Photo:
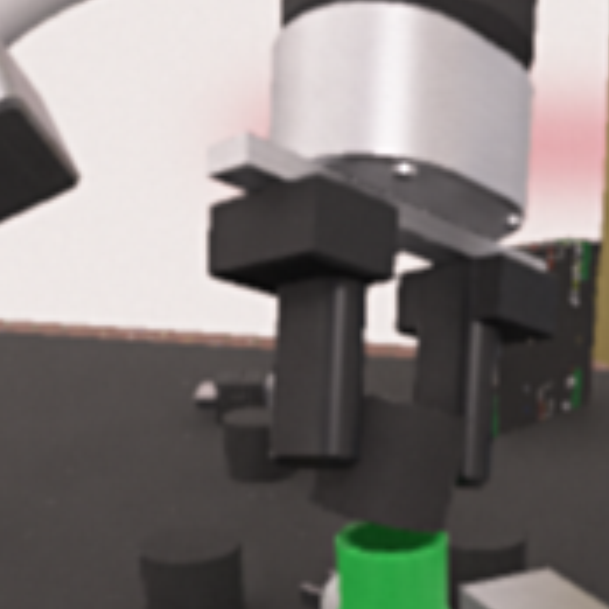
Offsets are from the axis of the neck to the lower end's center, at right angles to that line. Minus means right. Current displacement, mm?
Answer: 3 mm

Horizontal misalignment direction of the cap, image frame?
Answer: left

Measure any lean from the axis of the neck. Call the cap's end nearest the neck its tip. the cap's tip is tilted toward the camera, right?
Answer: yes

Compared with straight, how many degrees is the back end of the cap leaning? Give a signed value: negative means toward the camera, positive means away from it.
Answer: +13°

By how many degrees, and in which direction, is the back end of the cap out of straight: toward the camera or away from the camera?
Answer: 13°, away from the camera

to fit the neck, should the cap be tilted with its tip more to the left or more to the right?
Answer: right
